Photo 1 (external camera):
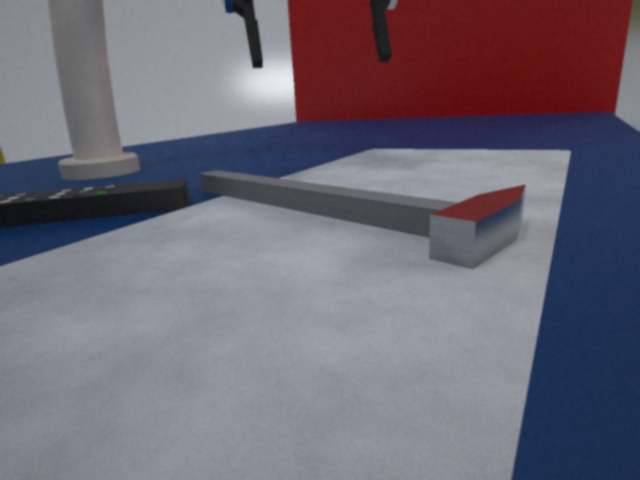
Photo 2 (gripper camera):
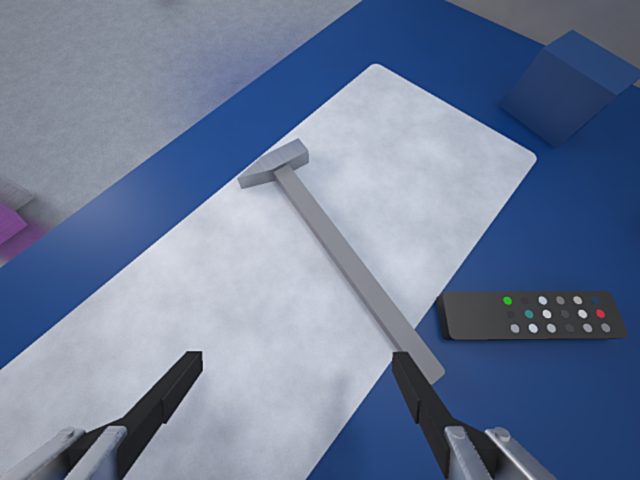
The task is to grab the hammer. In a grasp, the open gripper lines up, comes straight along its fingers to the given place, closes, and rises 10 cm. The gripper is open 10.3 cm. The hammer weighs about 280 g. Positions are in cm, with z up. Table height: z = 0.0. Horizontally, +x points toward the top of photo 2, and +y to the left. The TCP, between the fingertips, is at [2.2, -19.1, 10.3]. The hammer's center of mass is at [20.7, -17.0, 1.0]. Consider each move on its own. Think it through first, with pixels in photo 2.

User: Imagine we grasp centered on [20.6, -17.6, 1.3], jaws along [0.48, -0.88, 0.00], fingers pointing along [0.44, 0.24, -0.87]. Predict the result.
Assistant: Open fingertips: [249, 196] and [334, 159]
Their height above the table: 1.3 cm
Way in: clear.
The fingers overlap it by 0.7 cm from their tips.
Width at the pads: 1.9 cm
Once gripped, the pads press on it about 5° from head-on.
Weight: about 280 g
Center of mass: [288, 177]
The pads can hold that.
Answer: It's held firmly, and lifts cleanly.

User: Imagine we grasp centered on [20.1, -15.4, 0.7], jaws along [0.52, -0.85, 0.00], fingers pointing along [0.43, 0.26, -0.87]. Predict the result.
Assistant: Open fingertips: [230, 204] and [314, 164]
Their height above the table: 0.7 cm
Way in: clear.
The fingers overlap it by 1.4 cm from their tips.
Width at the pads: 1.9 cm
Once gripped, the pads press on it head-on.
Weight: about 280 g
Center of mass: [288, 177]
The pads can hold that.
Answer: It's held firmly, and lifts cleanly.
